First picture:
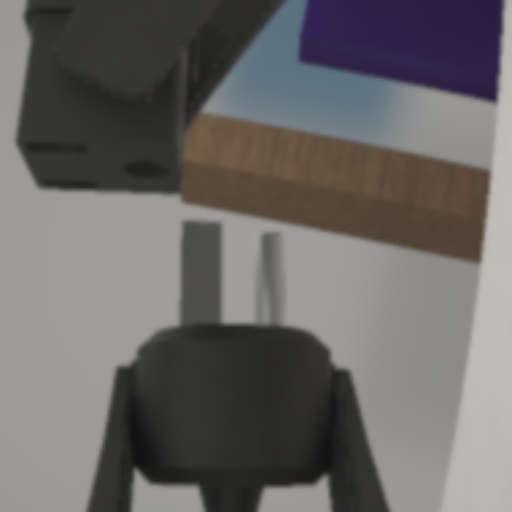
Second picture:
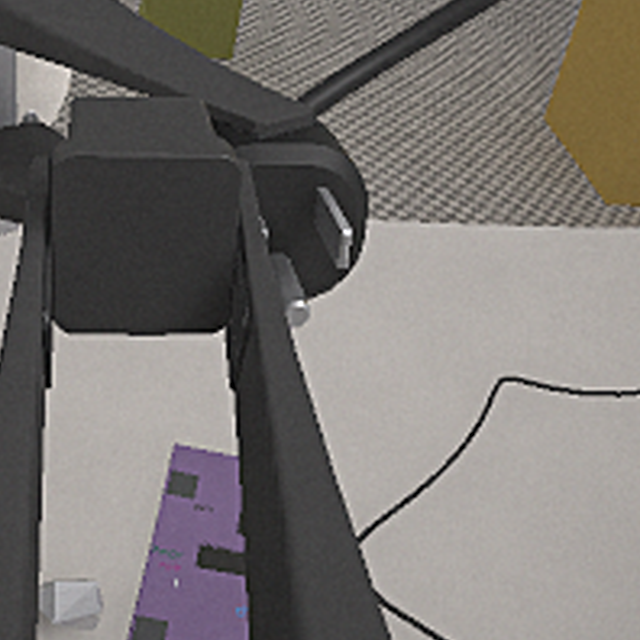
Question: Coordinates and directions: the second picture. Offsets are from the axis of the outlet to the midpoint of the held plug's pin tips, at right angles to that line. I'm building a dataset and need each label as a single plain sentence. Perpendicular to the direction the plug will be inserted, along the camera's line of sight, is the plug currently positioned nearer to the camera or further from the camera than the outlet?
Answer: It is positioned further from the camera.
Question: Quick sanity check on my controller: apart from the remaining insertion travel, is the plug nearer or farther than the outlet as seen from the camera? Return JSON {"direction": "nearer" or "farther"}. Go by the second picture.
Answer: {"direction": "farther"}
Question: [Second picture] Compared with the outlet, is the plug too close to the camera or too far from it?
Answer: Too far
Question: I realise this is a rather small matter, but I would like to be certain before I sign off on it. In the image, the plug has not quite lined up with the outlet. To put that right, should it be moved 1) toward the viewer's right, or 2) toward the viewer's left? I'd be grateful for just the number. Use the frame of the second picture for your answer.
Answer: 2
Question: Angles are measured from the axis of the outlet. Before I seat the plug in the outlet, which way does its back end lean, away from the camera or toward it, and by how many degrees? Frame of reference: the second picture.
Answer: Away from the camera, by 2 degrees.
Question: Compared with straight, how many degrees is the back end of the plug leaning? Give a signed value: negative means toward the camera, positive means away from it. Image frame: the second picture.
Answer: +2°
